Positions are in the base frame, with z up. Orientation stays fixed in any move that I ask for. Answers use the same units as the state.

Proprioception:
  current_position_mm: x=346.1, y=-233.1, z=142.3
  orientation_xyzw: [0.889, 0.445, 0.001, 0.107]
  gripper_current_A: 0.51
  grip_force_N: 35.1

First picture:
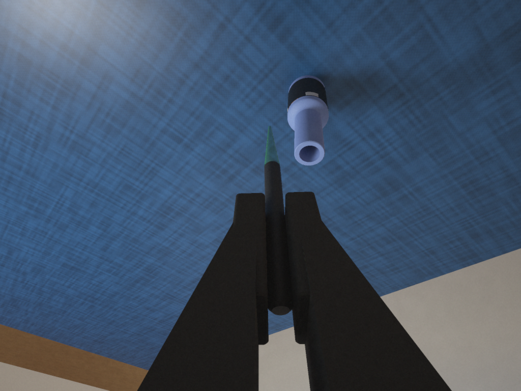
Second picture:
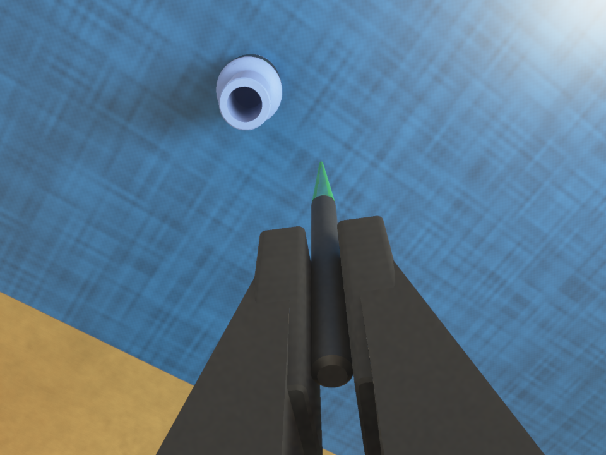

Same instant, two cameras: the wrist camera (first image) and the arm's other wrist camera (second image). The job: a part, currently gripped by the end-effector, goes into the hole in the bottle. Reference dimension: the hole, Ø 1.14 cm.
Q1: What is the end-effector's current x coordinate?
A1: 346.1 mm
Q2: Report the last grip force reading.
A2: 35.1 N
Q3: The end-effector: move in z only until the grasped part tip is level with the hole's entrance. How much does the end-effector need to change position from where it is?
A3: x=0.0, y=0.0, z=-7.8
